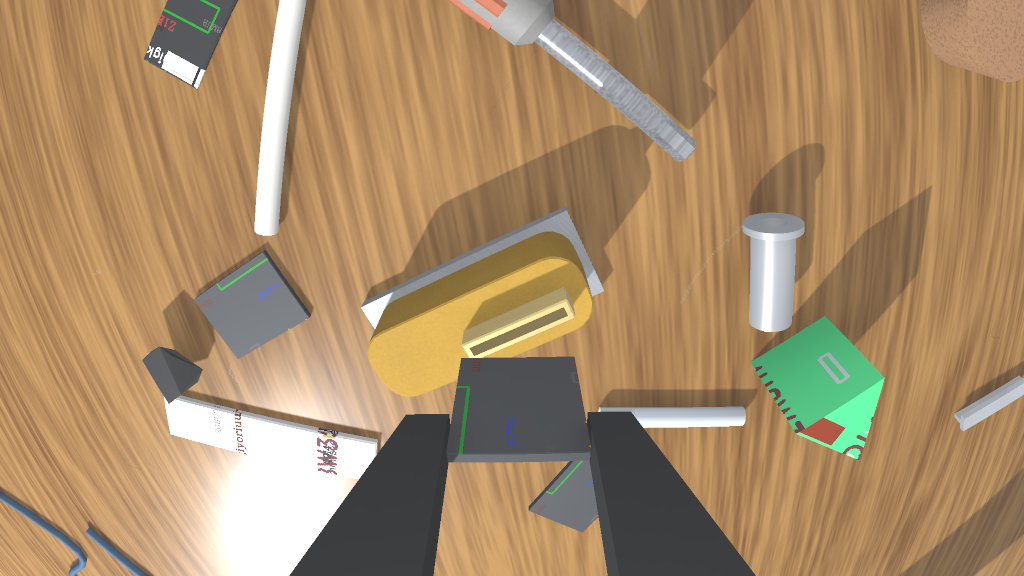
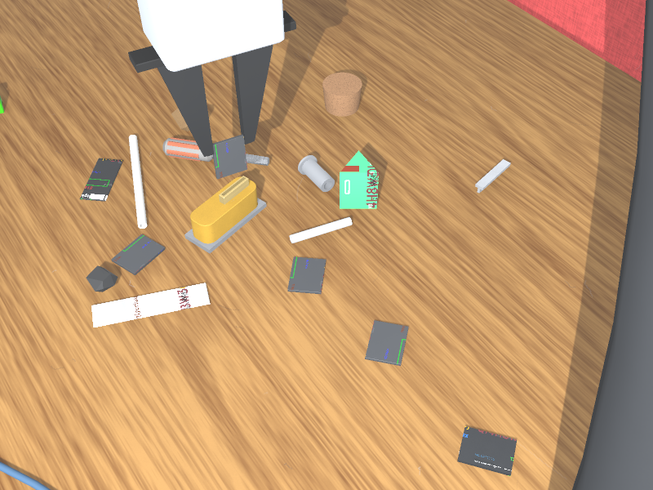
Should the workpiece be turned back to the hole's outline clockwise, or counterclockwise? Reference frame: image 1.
counterclockwise
